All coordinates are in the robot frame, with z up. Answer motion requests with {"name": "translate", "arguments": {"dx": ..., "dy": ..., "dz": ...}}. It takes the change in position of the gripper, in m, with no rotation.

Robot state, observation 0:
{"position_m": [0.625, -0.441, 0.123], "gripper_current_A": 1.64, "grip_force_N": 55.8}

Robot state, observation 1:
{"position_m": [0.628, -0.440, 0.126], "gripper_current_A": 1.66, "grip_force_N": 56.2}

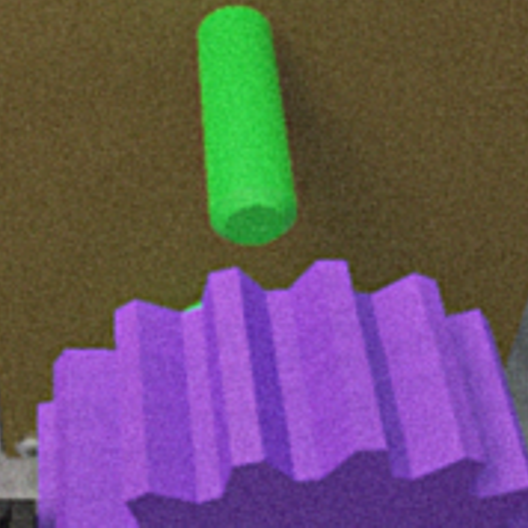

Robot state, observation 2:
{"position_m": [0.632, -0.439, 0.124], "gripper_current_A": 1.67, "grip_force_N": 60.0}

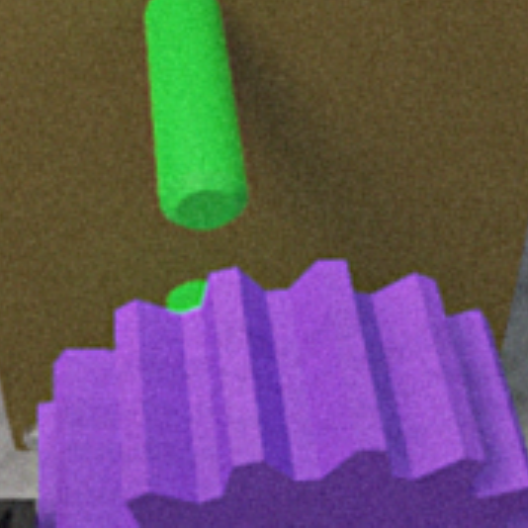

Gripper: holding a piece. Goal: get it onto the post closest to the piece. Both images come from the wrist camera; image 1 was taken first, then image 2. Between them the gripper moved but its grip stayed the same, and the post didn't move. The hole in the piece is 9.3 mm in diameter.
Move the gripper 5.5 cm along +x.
{"name": "translate", "arguments": {"dx": 0.055, "dy": 0.000, "dz": 0.000}}
